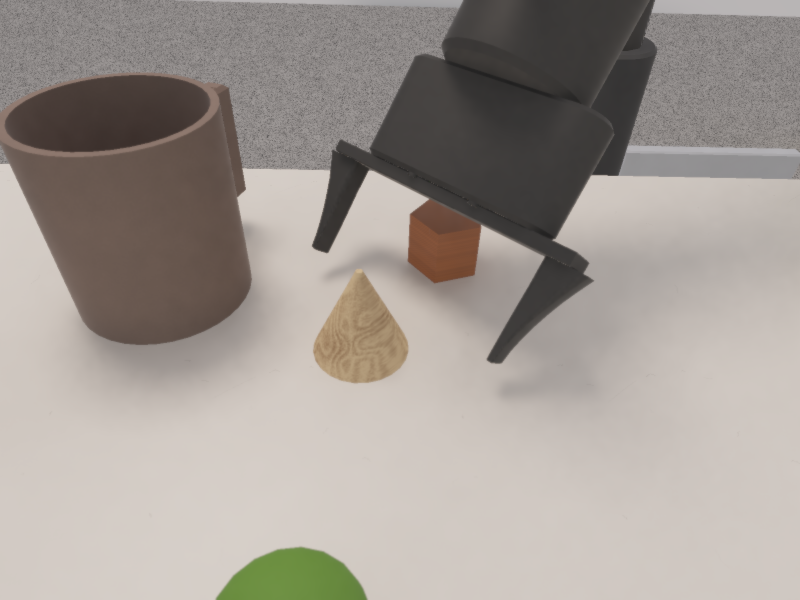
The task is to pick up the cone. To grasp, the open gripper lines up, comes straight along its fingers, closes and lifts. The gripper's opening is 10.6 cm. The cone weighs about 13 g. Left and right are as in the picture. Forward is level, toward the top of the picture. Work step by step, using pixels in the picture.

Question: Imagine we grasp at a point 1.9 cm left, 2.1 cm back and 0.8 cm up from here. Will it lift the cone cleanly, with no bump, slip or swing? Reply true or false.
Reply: Open fingertips: (274, 262) and (448, 385)
Their height above the table: 2.2 cm
Way in: clear.
The fingers overlap it by 1.9 cm from their tips.
Width at the pads: 2.4 cm
Once gripped, the pads press on it about 25° from head-on.
Weight: about 13 g
Center of mass: (360, 328)
The pads can hold that.
Answer: true
